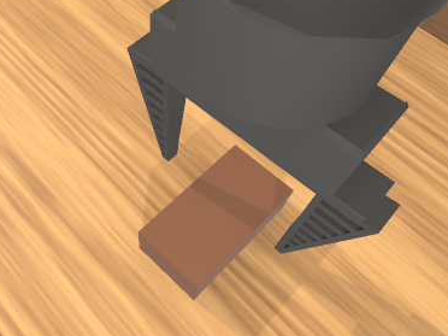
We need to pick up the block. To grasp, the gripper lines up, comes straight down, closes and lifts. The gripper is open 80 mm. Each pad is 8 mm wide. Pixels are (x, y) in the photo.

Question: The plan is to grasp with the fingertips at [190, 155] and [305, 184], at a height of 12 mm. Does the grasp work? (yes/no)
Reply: no
